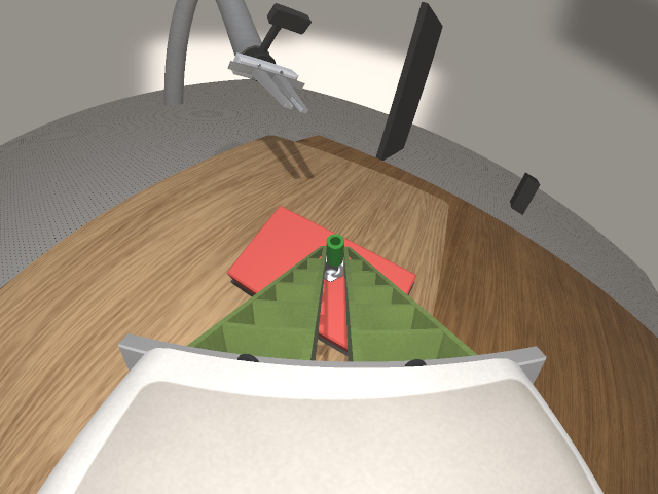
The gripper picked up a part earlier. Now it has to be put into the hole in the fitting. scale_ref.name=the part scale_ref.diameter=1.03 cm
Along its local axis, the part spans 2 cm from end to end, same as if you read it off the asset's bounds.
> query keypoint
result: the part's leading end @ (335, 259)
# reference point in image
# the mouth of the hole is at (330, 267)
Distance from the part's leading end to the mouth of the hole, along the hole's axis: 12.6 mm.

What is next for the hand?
Tilt the part's rear end 6° towards the camera, pivoting on its tip. Shift the part 2.8 mm left. Then guide it straight in.

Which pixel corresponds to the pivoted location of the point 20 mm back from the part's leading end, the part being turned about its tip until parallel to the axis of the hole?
(334, 244)

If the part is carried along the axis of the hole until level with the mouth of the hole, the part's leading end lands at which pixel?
(335, 267)
